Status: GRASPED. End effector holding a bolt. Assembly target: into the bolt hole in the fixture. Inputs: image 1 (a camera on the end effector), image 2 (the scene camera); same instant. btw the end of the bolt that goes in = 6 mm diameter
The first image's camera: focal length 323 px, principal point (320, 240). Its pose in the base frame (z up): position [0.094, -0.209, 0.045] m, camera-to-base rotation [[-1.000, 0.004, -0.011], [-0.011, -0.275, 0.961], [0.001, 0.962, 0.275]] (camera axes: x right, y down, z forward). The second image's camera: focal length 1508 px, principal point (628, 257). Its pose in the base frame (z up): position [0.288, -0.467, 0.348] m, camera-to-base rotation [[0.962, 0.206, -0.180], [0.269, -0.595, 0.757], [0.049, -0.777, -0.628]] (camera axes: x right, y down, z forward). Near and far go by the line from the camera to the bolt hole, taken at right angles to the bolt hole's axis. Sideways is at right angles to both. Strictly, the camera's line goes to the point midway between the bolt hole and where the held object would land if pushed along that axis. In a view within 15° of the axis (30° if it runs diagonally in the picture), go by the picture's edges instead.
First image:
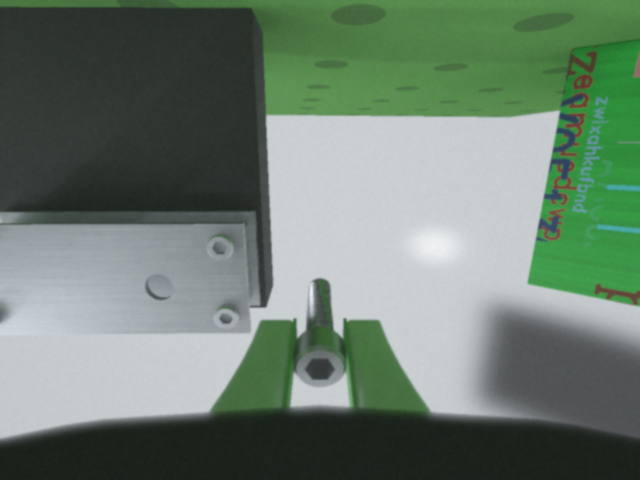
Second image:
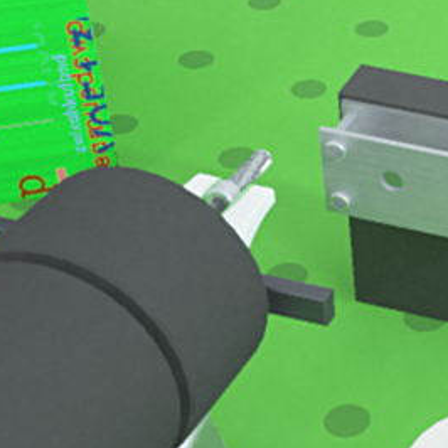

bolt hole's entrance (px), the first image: (159, 287)
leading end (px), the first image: (319, 287)
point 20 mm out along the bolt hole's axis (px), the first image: (111, 329)
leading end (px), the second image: (263, 157)
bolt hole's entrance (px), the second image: (391, 181)
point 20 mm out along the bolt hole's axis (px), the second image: (364, 220)
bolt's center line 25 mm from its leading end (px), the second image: (224, 198)
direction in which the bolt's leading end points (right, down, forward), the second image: [0.25, -0.53, 0.81]
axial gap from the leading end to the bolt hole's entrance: 0.0013 m
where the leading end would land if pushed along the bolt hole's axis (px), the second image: (265, 155)
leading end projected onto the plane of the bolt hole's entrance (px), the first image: (319, 285)
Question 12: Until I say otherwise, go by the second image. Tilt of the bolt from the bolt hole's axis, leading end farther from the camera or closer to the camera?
farther
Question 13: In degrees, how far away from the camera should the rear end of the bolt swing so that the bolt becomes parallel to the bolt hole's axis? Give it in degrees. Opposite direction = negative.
+5
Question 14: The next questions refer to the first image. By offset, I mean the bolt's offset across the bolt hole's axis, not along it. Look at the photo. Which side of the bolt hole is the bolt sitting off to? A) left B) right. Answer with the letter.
B
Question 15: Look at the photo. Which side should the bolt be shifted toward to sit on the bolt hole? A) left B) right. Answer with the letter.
A
